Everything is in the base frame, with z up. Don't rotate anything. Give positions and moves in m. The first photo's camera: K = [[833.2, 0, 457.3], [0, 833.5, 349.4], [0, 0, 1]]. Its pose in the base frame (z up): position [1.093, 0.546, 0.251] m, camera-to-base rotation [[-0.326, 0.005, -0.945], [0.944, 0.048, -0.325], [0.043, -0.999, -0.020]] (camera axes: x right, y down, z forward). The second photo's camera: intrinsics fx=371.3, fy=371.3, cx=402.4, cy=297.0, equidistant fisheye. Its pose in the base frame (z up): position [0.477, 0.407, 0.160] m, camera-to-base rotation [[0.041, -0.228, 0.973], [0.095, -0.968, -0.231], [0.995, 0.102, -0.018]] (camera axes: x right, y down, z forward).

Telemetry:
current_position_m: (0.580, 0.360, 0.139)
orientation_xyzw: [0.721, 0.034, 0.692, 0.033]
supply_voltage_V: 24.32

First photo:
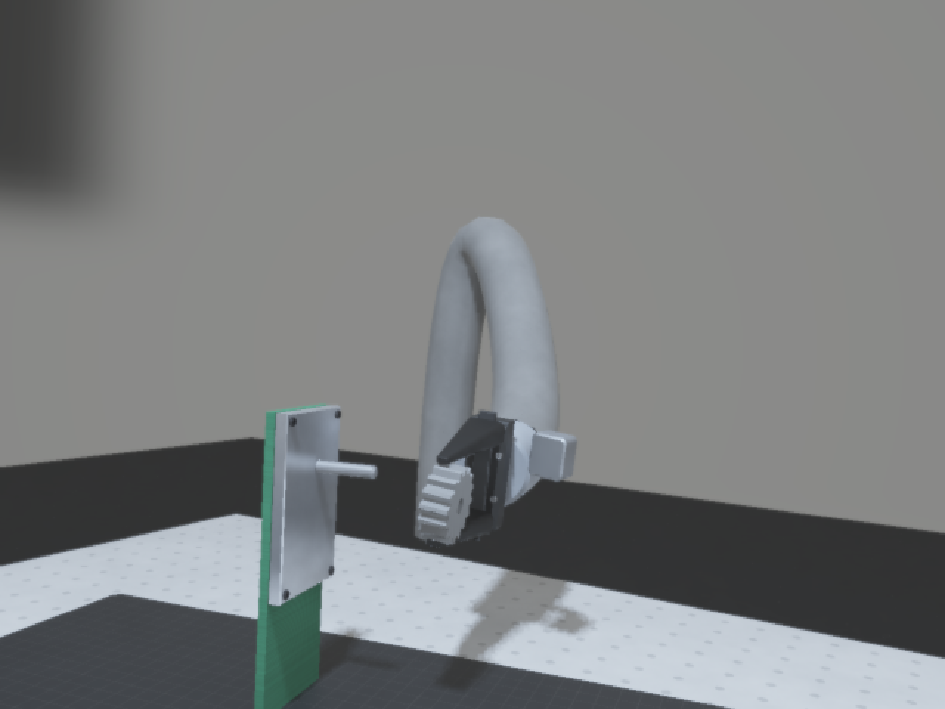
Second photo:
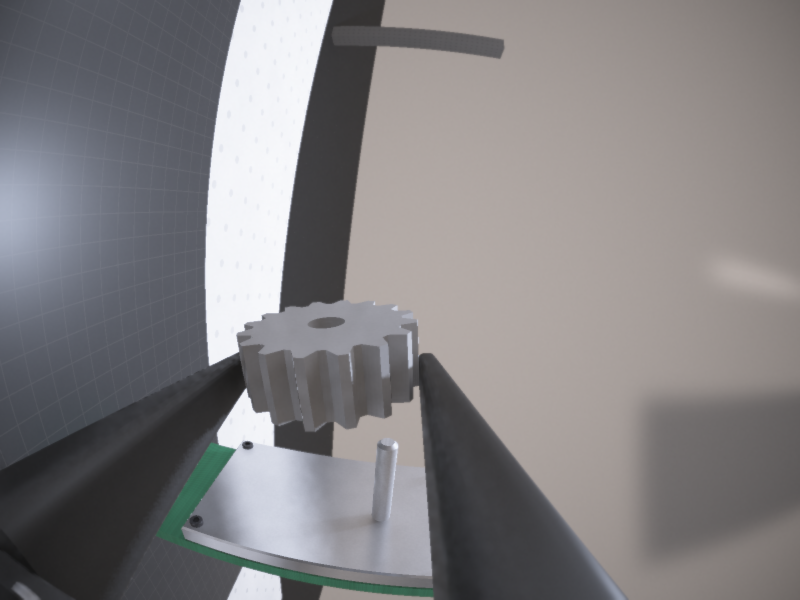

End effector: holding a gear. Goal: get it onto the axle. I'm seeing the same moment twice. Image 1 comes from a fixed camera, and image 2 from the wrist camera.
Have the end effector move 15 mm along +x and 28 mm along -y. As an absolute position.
(0.595, 0.332, 0.139)
